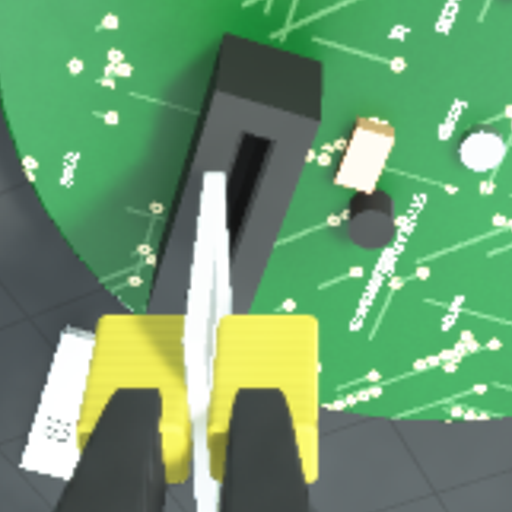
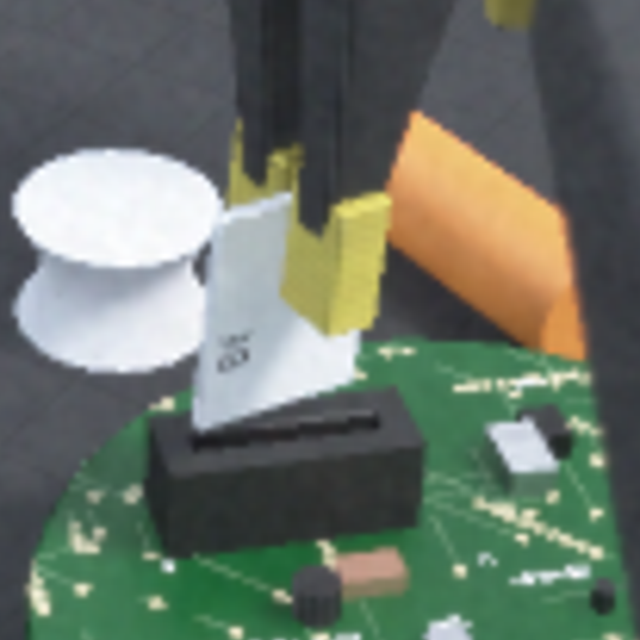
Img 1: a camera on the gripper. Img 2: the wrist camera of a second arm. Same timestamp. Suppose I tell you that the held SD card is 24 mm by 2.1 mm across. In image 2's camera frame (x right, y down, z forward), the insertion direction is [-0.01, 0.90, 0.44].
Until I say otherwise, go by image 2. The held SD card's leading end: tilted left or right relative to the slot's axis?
Left

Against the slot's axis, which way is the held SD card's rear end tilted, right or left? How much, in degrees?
Right, 2.6°

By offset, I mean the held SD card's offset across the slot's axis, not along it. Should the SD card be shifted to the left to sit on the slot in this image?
No

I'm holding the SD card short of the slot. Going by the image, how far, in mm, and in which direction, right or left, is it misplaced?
2.0 mm, left

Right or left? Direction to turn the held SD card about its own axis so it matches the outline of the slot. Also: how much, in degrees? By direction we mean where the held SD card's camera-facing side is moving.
Left, 18.3°

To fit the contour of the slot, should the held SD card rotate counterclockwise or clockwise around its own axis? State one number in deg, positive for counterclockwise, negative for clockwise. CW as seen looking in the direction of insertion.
-18.3
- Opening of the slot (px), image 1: [228, 223]
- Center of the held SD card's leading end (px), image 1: [219, 259]
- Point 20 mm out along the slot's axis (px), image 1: [215, 328]
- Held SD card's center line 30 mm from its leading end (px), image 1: [202, 422]
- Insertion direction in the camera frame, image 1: [0.02, -0.68, 0.74]
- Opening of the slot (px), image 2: [286, 430]
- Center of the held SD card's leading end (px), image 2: [272, 402]
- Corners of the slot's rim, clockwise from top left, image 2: [190, 433], [373, 411], [381, 426], [196, 449]
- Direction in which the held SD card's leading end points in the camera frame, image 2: [-0.06, 0.90, 0.43]
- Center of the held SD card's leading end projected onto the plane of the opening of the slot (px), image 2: [270, 431]
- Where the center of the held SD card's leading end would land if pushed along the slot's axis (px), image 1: [222, 236]

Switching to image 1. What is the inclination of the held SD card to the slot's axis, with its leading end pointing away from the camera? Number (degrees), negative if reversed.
2.7
